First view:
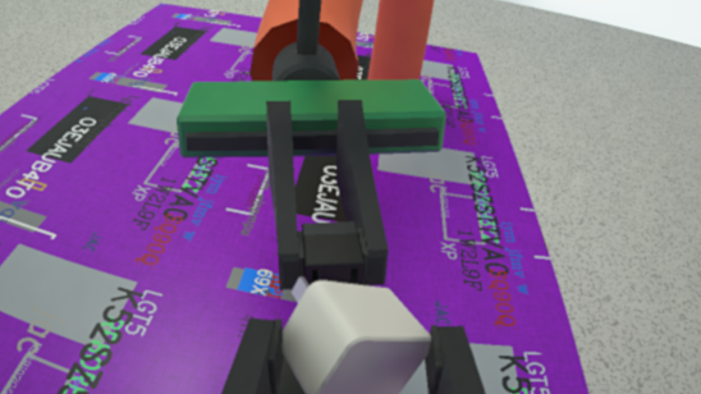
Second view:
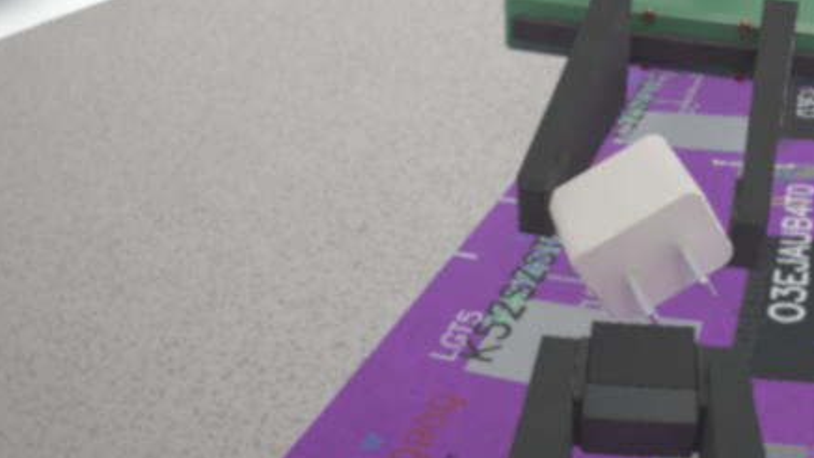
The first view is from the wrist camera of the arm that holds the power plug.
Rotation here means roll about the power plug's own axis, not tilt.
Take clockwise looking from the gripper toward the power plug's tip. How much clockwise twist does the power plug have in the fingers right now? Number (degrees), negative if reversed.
+29
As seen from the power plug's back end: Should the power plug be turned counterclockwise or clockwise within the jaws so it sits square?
counterclockwise
